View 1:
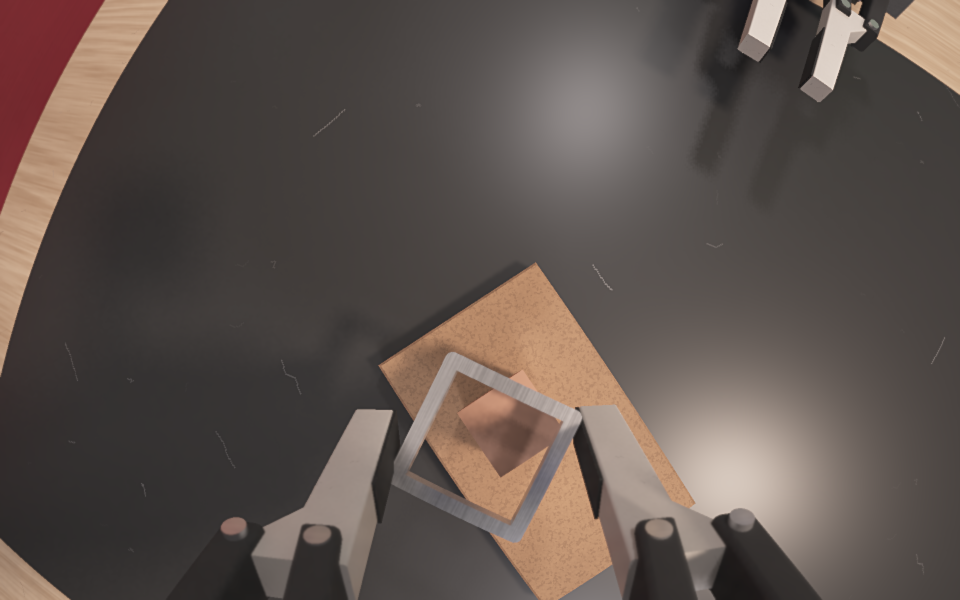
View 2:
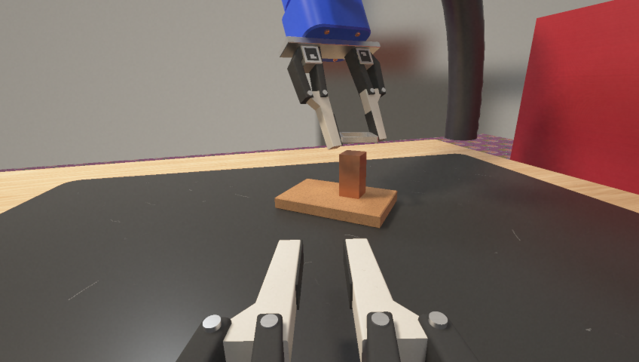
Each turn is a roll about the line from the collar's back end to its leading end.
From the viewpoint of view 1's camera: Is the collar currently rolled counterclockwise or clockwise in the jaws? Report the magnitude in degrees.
27 degrees clockwise
